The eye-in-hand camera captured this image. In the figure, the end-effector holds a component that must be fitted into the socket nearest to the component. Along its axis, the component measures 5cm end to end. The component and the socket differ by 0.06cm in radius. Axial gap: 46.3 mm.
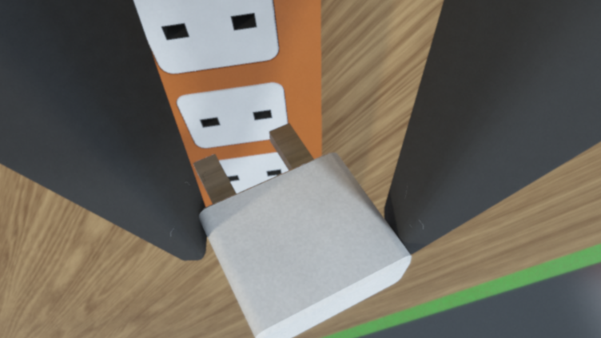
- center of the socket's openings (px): (209, 26)
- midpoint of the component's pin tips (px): (242, 145)
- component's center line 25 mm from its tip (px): (284, 217)
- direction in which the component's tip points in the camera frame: [-0.46, -0.78, 0.42]
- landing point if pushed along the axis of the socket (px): (233, 29)
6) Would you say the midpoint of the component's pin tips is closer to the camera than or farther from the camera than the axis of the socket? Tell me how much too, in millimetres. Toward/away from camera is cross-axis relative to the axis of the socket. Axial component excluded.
0.7 mm farther
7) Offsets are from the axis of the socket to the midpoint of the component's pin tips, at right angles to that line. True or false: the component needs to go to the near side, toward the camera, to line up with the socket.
True
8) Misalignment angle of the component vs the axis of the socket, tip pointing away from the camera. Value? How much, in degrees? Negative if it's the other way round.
5
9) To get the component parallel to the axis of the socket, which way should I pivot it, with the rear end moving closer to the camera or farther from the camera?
farther
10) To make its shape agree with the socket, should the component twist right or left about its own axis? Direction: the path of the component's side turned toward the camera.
left
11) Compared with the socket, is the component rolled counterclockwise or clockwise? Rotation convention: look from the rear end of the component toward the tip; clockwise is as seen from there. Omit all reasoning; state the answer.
clockwise
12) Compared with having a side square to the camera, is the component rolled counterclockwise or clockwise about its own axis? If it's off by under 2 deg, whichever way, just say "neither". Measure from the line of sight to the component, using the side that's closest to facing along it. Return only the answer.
clockwise
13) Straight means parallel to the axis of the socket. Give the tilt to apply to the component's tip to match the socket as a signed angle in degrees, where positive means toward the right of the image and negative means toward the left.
+21°
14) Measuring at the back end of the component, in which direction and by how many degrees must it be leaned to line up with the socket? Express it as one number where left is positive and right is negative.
+21°
